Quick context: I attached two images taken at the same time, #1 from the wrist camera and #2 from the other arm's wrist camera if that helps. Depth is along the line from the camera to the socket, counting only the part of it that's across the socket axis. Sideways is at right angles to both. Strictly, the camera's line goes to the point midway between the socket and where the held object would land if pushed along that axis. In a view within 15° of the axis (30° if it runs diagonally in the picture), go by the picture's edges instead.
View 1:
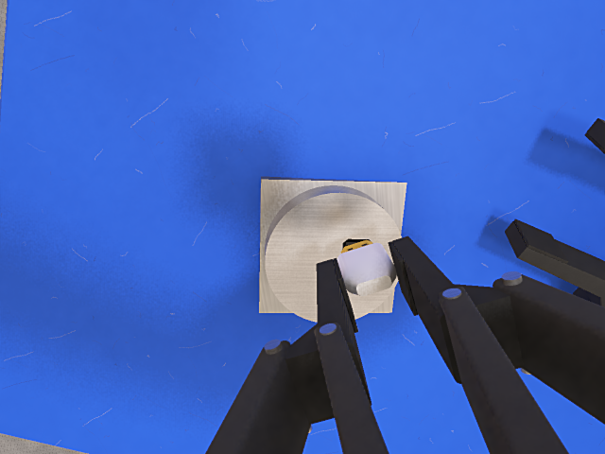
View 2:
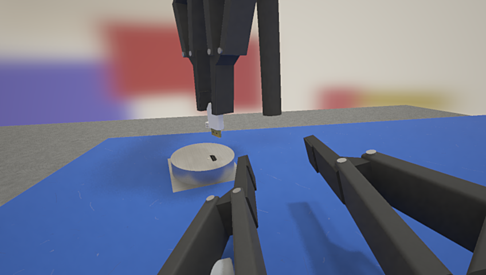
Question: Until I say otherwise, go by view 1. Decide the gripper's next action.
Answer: Swing the held HDMI connector's back end 3 degrees right and 2 degrees towards the camera, pivoting on its tip. Roll it 20 degrees clockwise, as seen from its back end. Shift the held HDMI connector 1.3 mm right and 8.3 mm away from the camera. Then slide it straight in.
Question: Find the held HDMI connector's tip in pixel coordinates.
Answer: (356, 247)
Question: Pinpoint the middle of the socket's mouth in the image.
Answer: (357, 244)
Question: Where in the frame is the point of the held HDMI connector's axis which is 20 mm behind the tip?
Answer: (366, 268)
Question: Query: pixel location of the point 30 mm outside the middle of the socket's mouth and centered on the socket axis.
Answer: (372, 268)
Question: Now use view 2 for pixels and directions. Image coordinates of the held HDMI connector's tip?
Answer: (217, 135)
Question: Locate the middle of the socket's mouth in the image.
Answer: (213, 157)
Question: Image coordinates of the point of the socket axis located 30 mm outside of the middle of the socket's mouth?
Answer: (212, 131)
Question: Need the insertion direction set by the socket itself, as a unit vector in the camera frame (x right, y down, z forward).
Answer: [-0.01, 0.93, 0.37]
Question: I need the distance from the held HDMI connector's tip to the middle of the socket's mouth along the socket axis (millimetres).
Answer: 22.0
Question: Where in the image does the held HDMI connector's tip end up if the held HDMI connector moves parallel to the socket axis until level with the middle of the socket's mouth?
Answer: (217, 154)
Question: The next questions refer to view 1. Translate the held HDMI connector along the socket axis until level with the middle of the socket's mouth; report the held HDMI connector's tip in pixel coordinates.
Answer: (347, 231)
